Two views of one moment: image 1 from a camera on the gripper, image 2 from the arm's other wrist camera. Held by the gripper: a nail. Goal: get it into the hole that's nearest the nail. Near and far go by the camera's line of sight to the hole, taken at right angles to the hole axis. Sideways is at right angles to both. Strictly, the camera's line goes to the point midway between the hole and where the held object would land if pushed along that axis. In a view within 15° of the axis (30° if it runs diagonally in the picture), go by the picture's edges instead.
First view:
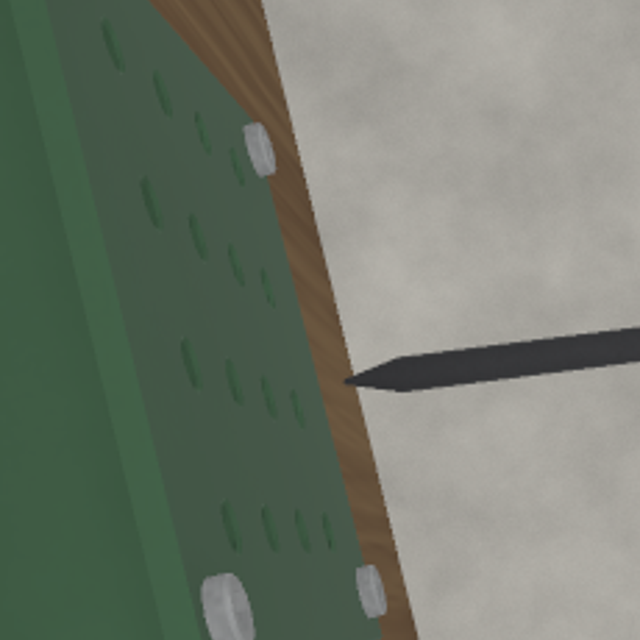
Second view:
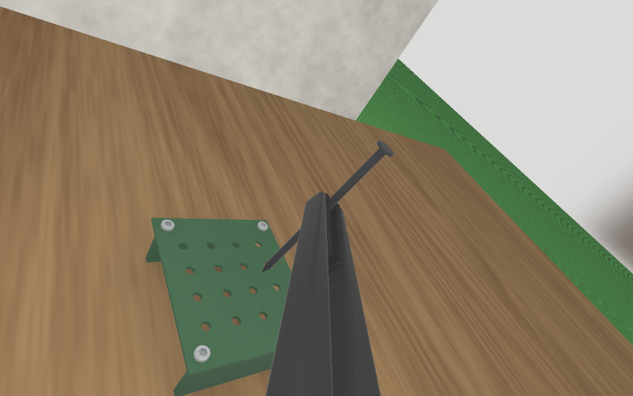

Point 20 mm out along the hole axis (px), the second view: (273, 262)

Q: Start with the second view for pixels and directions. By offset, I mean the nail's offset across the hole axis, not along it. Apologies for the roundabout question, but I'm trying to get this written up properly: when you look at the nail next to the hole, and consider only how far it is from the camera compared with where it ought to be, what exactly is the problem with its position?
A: It's too far from the camera
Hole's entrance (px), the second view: (253, 289)
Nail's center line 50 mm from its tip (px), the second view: (333, 200)

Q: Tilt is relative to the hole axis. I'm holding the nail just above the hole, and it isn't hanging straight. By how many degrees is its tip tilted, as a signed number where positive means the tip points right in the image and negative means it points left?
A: -7°

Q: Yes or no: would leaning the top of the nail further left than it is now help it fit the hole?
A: yes
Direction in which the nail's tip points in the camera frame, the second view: [-0.62, 0.64, 0.45]
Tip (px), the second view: (262, 271)
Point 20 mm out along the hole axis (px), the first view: (466, 326)

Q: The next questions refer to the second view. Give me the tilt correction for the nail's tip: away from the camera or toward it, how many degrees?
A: Away from the camera, 3°
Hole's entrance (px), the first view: (234, 382)
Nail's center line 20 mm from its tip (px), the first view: (570, 353)
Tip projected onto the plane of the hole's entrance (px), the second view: (254, 282)
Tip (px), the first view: (344, 381)
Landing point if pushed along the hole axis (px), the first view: (248, 405)
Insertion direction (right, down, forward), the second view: [-0.50, 0.70, 0.51]

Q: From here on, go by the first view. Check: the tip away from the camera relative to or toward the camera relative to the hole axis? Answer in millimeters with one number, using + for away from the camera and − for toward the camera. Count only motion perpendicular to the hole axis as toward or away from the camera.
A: 3.1

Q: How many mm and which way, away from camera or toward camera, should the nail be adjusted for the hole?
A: 3.1 mm toward the camera.
